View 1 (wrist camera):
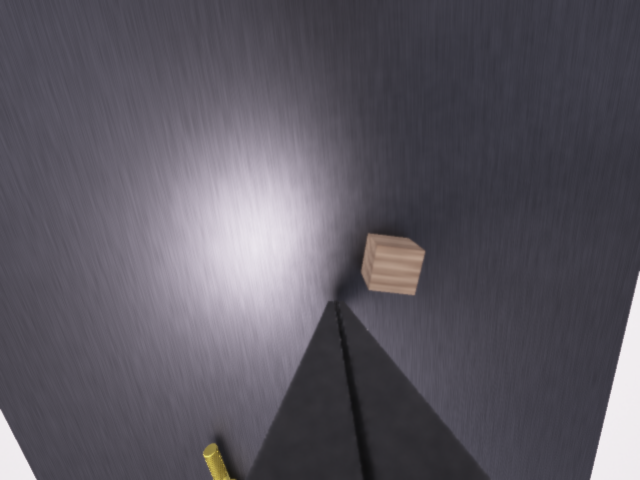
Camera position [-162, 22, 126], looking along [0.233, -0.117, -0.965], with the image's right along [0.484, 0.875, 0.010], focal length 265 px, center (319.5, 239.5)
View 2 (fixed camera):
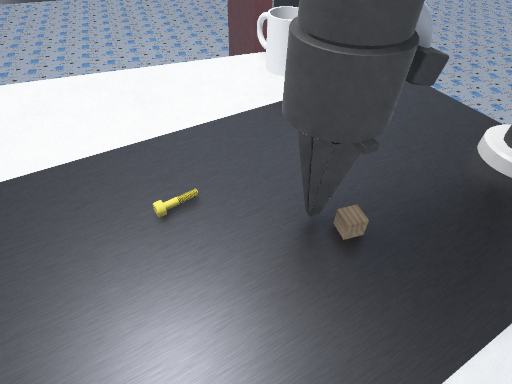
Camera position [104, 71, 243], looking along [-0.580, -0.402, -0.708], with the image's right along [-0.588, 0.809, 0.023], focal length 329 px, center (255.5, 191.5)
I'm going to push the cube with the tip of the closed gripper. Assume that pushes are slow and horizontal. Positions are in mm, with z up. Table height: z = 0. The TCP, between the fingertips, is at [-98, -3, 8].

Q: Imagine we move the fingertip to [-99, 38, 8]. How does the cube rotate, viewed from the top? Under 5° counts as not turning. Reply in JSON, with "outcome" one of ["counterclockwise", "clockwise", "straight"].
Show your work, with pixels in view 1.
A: The push goes from [335, 309] to [409, 271].
In view 1, it goes mostly right.
The center of mass is at [390, 262].
The push's line passes below the center of mass.
Pushing right, below the center of mass, turns it counterclockwise.
Answer: {"outcome": "counterclockwise"}
